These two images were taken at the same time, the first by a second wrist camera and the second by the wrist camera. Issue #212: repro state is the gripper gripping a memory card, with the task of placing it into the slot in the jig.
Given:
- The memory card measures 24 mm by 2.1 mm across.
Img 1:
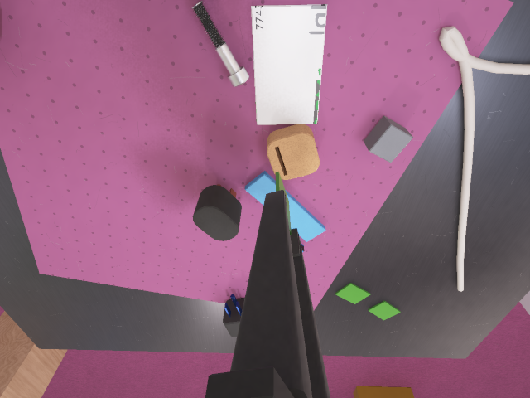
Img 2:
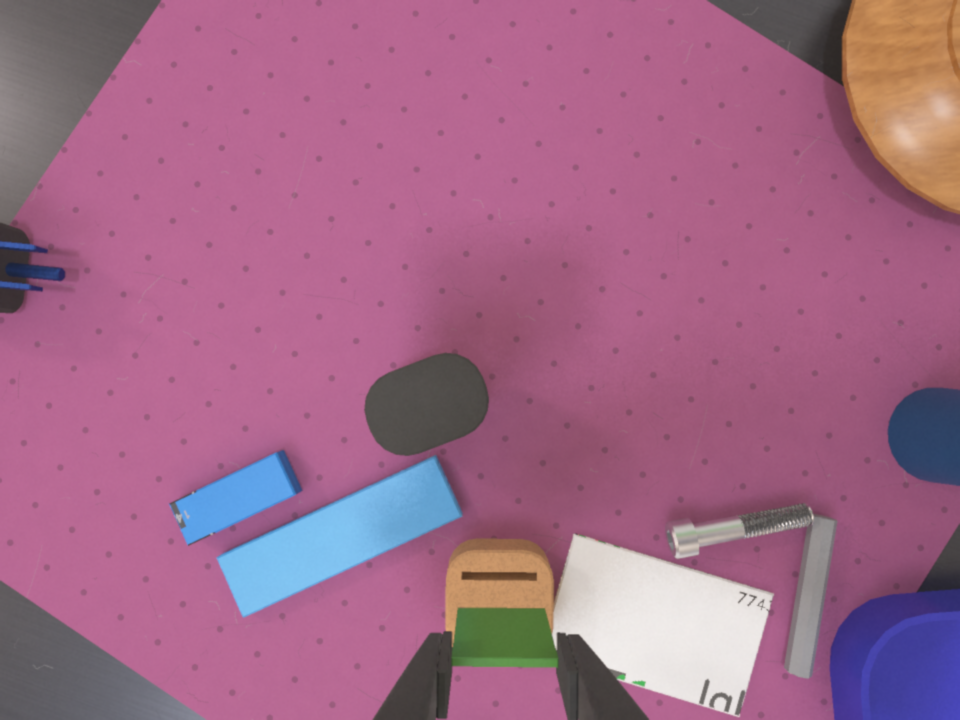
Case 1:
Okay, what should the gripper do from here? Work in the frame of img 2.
It's lined up and straight, so slide it straight in.

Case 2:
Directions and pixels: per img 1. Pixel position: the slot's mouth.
(281, 161)

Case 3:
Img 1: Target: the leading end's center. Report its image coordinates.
(282, 186)

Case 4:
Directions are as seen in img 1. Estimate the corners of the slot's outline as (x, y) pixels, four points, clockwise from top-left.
(274, 147), (278, 146), (287, 174), (284, 175)

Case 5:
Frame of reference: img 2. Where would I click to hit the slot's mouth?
(499, 576)

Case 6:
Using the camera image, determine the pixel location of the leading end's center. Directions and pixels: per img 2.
(501, 611)

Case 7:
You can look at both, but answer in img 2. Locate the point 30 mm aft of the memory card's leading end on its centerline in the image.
(504, 658)

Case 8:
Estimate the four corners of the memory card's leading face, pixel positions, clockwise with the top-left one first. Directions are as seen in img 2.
(457, 607), (545, 607), (545, 615), (457, 614)

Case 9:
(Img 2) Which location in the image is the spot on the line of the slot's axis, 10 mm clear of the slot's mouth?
(499, 586)

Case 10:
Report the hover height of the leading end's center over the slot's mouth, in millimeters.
31.9 mm

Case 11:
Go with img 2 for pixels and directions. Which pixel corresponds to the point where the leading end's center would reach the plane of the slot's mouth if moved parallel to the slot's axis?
(498, 575)

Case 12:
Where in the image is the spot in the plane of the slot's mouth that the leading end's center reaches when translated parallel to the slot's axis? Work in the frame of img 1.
(281, 161)

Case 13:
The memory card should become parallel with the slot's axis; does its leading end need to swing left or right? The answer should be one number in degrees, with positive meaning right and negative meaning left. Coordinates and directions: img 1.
0.0

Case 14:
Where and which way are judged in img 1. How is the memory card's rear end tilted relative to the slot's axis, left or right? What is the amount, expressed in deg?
0.0°
